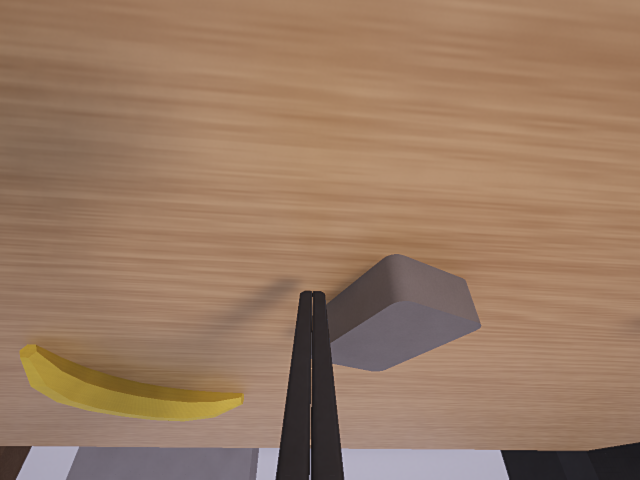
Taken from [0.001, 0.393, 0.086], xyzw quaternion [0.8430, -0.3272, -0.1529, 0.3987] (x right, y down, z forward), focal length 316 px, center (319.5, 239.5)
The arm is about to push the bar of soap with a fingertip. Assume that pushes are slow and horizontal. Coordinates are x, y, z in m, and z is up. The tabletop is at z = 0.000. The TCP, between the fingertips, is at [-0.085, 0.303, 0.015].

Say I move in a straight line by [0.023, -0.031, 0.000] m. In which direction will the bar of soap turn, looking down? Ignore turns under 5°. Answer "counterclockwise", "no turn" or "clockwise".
clockwise

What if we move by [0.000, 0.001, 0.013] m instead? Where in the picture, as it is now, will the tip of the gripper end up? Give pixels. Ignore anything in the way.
[310, 320]

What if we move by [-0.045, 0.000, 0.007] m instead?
[247, 336]
